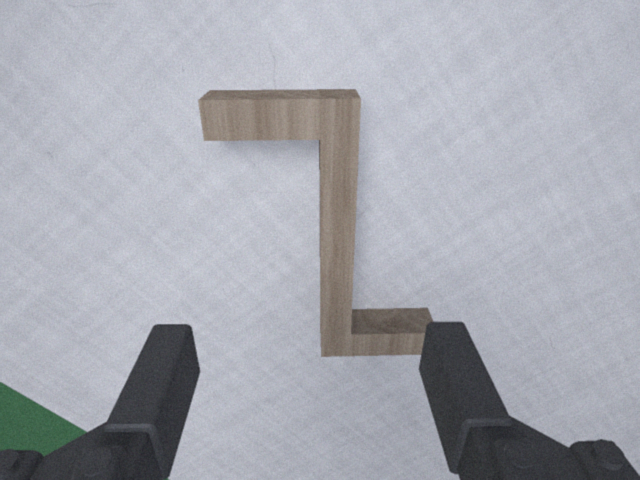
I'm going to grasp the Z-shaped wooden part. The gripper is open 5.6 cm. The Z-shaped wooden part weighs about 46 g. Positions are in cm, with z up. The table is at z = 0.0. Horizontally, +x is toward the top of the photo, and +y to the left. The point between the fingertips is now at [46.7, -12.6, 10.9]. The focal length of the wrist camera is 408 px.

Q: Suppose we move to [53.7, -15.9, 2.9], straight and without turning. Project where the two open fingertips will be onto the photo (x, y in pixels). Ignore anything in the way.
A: [323, 18] and [489, 20]

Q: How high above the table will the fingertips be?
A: 2.9 cm

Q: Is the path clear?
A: Yes.

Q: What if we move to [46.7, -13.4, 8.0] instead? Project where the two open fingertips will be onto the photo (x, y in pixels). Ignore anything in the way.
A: [245, 280] and [425, 279]

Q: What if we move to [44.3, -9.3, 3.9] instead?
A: [166, 272] and [298, 272]

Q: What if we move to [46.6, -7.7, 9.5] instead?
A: [33, 320] and [236, 318]
